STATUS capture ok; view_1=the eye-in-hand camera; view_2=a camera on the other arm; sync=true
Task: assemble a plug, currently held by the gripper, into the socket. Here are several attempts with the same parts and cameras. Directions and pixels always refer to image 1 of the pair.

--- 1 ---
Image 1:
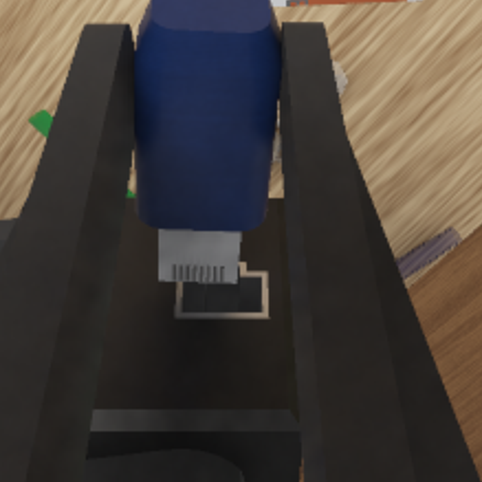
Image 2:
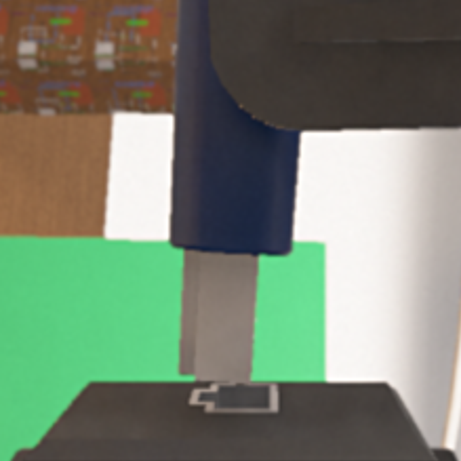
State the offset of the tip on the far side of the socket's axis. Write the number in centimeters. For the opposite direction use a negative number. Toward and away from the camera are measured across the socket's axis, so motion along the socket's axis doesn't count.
+0.22

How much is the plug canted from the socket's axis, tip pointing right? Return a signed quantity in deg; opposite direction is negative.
-2

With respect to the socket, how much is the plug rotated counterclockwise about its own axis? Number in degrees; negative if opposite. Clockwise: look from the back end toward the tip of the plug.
0
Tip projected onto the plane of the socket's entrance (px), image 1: (198, 283)

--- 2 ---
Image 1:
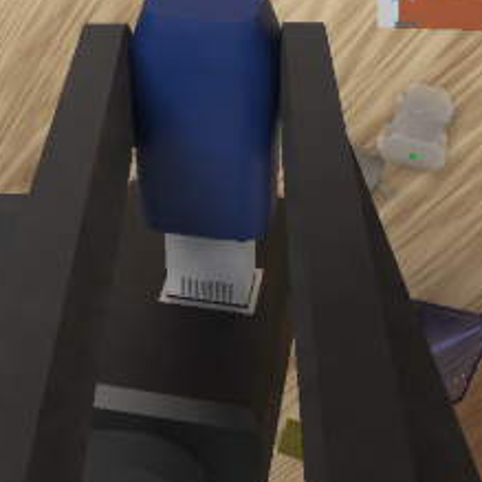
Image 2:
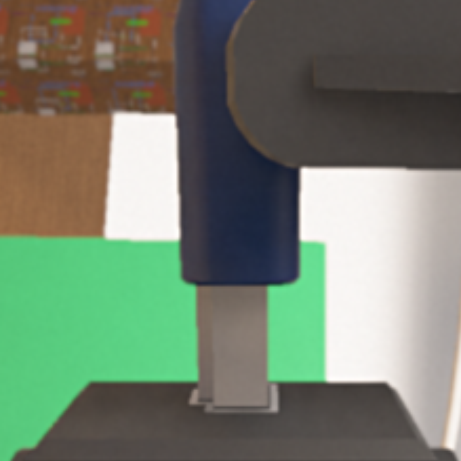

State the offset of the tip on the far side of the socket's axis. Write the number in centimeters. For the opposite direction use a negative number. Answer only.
0.00

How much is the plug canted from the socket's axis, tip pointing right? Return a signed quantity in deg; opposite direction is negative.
0

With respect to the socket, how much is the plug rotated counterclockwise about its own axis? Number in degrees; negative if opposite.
0
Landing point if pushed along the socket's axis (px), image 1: (212, 284)

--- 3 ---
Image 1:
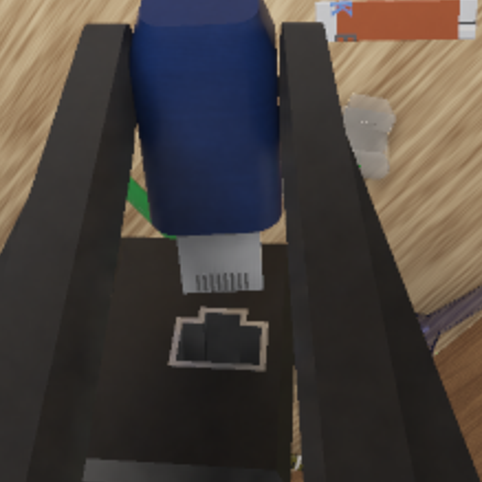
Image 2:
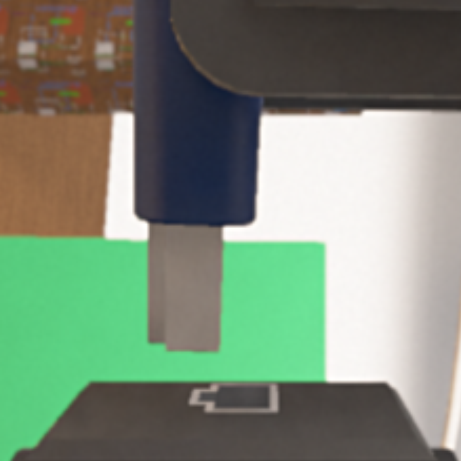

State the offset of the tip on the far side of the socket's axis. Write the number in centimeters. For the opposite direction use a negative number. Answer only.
+0.62

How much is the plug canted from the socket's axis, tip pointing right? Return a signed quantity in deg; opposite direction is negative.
+3

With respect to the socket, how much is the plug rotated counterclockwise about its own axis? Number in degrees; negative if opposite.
+5
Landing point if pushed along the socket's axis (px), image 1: (224, 310)
